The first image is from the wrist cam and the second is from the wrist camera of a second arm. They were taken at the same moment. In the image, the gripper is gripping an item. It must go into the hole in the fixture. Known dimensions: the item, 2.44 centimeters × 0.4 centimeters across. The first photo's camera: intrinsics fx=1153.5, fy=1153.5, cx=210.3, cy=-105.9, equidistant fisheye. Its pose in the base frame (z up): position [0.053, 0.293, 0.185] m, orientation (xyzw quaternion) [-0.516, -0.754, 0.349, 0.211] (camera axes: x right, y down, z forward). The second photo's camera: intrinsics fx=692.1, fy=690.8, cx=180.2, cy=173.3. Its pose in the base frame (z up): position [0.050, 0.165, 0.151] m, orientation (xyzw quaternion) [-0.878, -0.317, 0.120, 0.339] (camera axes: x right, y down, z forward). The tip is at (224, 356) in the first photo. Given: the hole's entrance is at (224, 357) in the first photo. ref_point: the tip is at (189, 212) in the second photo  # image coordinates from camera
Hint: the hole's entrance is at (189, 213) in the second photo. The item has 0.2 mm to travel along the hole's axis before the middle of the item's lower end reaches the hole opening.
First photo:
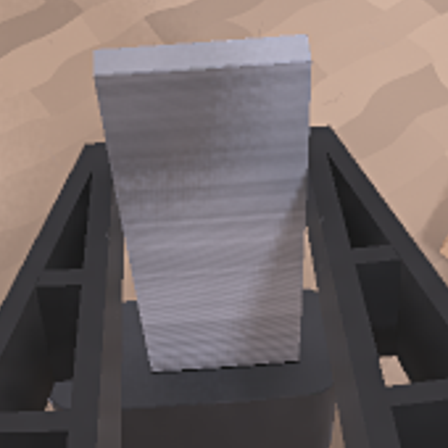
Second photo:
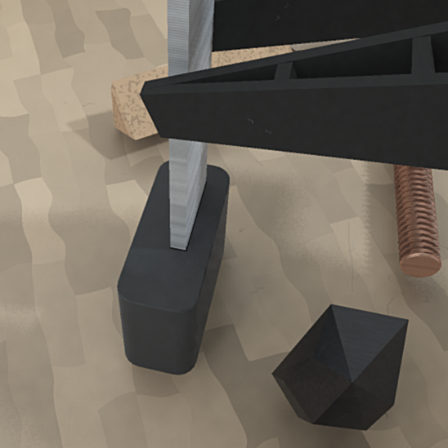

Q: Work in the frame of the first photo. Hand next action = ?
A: It's lined up and straight, so guide it straight in.
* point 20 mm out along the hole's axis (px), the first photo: (220, 302)
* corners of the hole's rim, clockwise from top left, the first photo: (149, 350), (297, 339), (300, 362), (150, 373)
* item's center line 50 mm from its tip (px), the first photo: (212, 196)
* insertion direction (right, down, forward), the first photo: [0.04, 0.74, 0.67]
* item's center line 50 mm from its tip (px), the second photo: (191, 66)
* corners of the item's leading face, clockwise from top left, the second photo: (192, 178), (206, 181), (185, 250), (170, 247)
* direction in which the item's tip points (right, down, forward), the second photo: [0.00, 0.67, 0.74]
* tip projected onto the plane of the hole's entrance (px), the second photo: (189, 213)
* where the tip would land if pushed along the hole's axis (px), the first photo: (224, 356)

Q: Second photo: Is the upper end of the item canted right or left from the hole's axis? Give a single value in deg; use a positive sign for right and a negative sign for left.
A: 0
